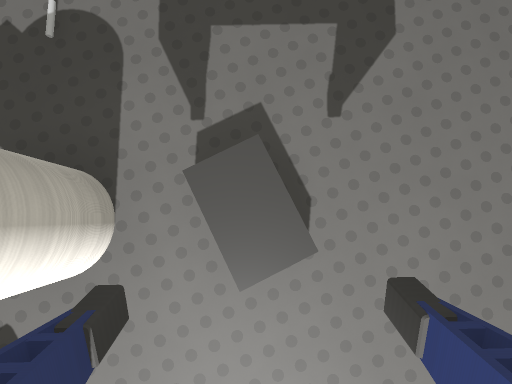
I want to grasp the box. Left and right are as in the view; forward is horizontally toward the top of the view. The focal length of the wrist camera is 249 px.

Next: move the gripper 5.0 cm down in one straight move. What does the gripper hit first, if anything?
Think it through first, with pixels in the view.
Path of the gripper's tip: [256, 298] to [255, 268]
Height above the table: 9.4 cm to 4.5 cm
Nothing is in the way.
Answer: Nothing

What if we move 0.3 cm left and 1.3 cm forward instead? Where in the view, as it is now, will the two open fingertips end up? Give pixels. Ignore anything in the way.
[119, 261] and [372, 254]

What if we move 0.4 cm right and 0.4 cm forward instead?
[140, 289] and [396, 282]
